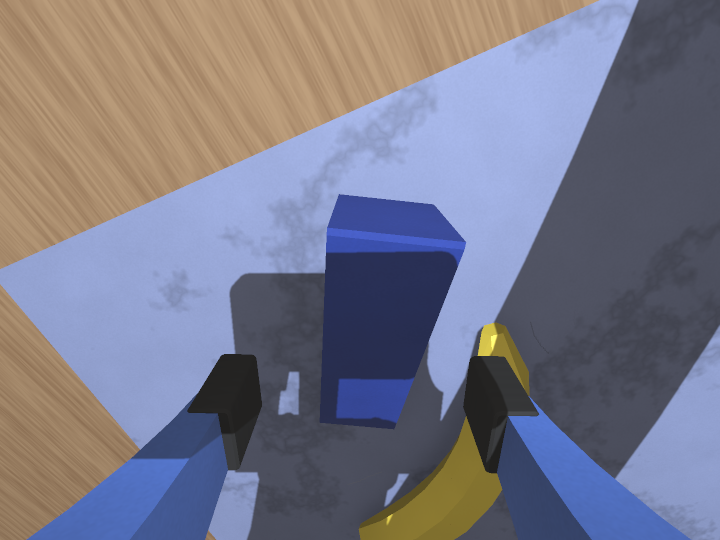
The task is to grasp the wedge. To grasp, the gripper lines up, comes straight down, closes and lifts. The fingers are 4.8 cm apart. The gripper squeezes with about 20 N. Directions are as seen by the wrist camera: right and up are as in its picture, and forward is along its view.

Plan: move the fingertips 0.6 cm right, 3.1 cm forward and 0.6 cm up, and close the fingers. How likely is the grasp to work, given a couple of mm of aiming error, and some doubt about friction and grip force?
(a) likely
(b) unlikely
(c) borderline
c
